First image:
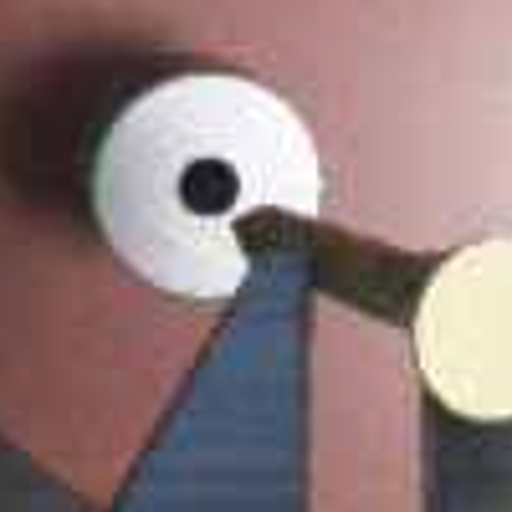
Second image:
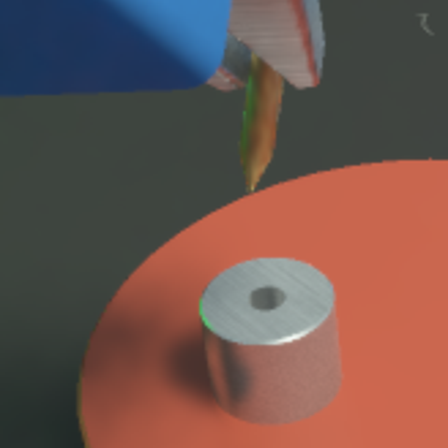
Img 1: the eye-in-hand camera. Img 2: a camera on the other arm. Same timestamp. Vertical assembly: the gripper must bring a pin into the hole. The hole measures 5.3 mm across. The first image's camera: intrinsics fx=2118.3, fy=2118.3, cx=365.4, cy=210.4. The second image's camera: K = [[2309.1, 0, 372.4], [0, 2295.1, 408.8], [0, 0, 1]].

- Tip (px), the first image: [233, 222]
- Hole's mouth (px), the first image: [209, 187]
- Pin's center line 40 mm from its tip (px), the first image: [475, 318]
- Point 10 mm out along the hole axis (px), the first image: [225, 206]
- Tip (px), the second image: [250, 190]
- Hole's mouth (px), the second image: [266, 298]
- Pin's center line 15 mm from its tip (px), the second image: [262, 104]
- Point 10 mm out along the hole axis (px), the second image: [259, 243]
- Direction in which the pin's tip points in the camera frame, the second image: [-0.15, 0.69, 0.71]
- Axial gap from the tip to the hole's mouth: 19.0 mm
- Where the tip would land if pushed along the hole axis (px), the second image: [263, 296]
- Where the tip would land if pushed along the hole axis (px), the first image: [202, 183]
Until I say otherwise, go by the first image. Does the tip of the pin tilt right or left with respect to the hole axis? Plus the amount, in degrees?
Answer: Left, 12°
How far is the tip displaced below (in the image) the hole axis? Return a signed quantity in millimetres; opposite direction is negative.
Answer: -0.4
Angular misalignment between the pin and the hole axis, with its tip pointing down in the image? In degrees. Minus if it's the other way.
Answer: 1
